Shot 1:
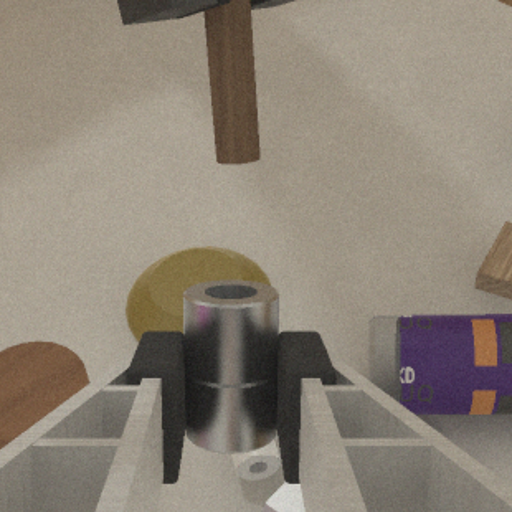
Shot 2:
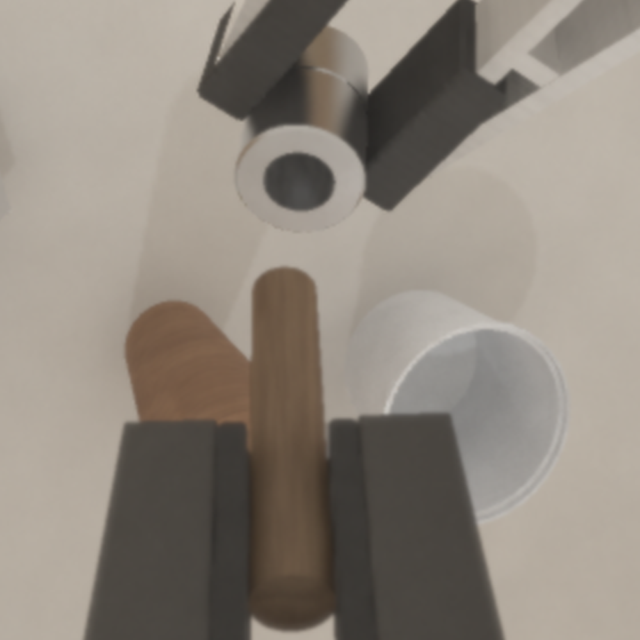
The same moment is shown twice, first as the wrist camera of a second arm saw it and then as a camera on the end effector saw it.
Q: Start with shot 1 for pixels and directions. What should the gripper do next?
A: Swing the gripped round peg's rear end 4° right and 4° away from the camera, pivoting on its leading end. Shift the gripped round peg 1.0 mm left and 1.5 mm away from the camera. Then guide it straight in.
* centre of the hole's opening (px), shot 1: [231, 291]
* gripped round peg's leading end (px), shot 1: [238, 159]
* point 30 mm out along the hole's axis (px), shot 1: [231, 82]
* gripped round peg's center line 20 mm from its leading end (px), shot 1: [227, 6]
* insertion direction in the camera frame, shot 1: [0.00, 0.93, 0.38]
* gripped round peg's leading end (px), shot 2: [284, 292]
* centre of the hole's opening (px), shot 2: [299, 182]
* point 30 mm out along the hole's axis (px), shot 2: [274, 388]
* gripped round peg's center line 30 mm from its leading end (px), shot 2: [291, 577]
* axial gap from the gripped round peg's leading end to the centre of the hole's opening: 19.7 mm
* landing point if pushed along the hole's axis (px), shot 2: [299, 168]
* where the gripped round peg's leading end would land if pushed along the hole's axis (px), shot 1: [238, 294]
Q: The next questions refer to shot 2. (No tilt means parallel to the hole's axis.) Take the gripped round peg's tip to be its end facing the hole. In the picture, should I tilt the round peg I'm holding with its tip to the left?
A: No
